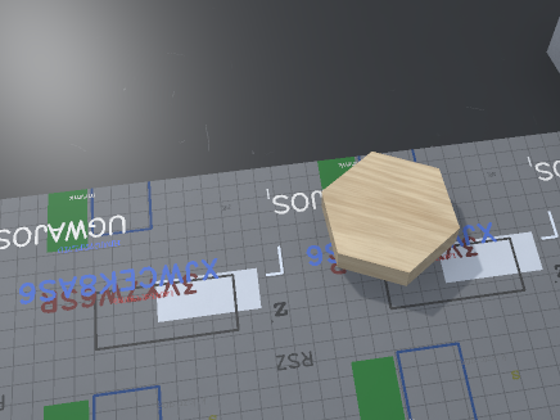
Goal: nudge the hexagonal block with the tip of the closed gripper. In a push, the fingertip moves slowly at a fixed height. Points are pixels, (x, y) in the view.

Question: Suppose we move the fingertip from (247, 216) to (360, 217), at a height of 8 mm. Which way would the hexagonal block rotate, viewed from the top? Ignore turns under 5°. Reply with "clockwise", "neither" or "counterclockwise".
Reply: neither
